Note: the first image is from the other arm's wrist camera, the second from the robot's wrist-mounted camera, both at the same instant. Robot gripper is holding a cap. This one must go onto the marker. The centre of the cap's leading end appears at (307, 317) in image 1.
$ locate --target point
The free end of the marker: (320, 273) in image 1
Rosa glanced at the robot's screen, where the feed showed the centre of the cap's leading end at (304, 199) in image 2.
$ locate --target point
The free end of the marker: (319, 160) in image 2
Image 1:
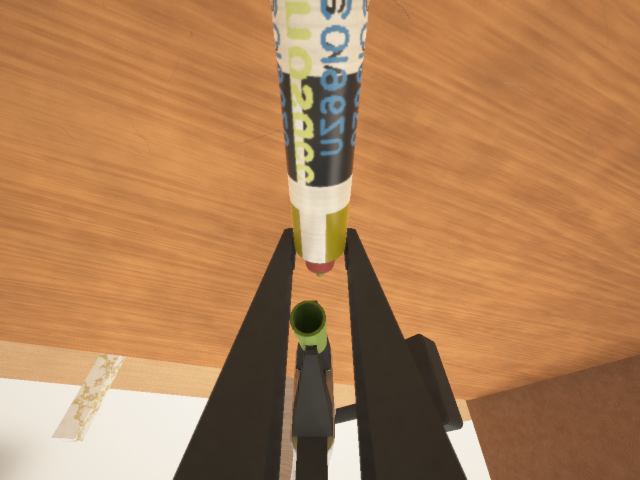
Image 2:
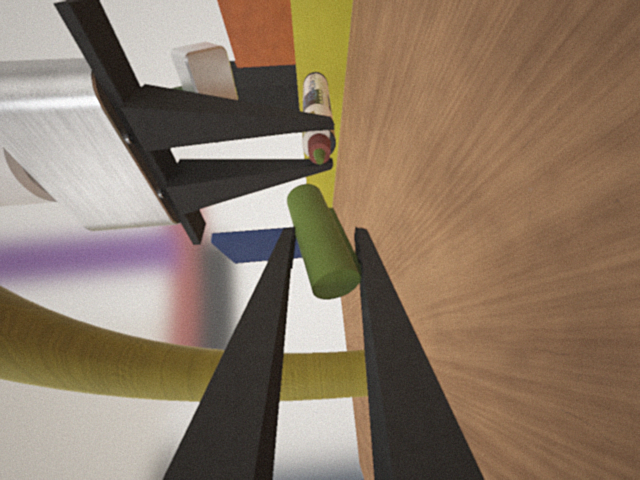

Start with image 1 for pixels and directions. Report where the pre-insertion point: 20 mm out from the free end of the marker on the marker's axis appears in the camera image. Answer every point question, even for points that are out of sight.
(320, 297)

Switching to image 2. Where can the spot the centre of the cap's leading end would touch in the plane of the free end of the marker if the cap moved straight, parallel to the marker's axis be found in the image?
(304, 171)

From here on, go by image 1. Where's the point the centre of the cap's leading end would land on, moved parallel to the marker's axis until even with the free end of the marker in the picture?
(305, 288)

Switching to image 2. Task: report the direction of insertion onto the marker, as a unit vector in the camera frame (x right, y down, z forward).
[-0.03, -0.74, 0.67]

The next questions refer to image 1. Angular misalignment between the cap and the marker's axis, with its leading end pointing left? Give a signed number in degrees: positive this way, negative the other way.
2

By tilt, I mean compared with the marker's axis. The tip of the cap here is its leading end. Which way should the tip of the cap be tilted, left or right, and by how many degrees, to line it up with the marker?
Right, 2 degrees

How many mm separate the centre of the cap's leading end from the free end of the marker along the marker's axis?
25.3 mm

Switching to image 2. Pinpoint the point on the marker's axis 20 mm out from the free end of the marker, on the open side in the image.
(321, 182)

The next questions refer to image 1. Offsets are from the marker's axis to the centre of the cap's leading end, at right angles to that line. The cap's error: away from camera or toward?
Toward the camera.

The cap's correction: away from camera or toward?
Away from the camera.

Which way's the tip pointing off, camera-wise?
Toward the camera.

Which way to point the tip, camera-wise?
Away from the camera.

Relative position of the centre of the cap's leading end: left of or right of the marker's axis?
left

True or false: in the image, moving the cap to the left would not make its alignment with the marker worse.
False

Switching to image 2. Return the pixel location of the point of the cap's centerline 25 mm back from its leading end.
(316, 231)
